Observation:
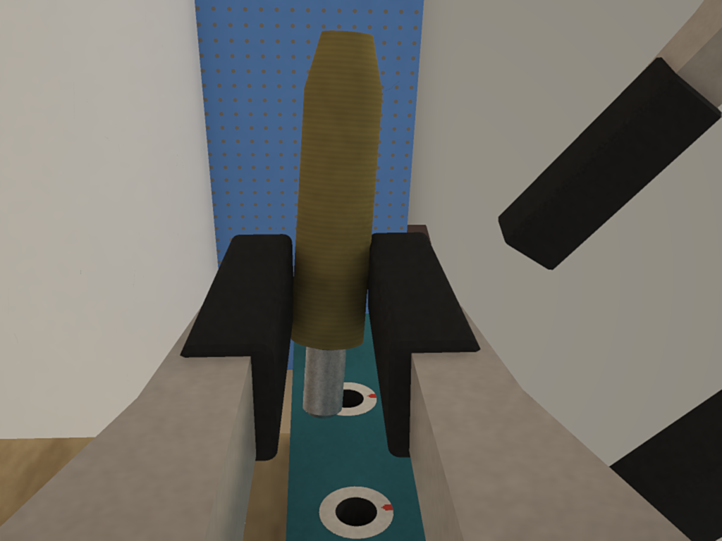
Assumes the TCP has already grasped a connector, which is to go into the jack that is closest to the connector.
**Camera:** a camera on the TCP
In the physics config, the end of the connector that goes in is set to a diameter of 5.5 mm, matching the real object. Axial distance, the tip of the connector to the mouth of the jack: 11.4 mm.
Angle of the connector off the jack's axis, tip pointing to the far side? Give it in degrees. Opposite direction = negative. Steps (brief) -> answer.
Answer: If it were straight, the connector would be seen about 55° from end-on
It's seen about 67° from end-on
Its back end leans 67 - 55 = 12° to the far side, so its tip points to the near side
Answer: -12

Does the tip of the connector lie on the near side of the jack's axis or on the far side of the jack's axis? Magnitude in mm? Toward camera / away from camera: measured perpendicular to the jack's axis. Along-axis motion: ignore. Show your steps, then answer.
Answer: Tip at (322, 413), jack at (356, 511)
Gap along the axis ≈ 11.4 mm
Pushed straight in, it lands at (322, 477)
Its miss has a component of 33.7 px to the far side
Scale that way ≈ 4.77 px/mm
Offset = 33.7 / 4.77 = 7.1 mm
Answer: 7.1 mm to the far side

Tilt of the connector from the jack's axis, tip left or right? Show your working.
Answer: Tip at (322, 413)
50 mm back along its center line: (346, 42)
If it were straight, that would be at (321, 42)
The difference has a component of 23.9 px right
At about 8.37 px/mm, that's 23.9 / 8.37 = 2.9 mm
Its back end leans asin(2.9 / 50) = 3° that way, so its tip points left
Answer: left

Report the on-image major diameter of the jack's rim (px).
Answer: 42

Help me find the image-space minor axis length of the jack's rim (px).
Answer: 29

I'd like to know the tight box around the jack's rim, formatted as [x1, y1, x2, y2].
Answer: [335, 497, 377, 526]

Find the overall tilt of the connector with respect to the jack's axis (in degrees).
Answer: 12
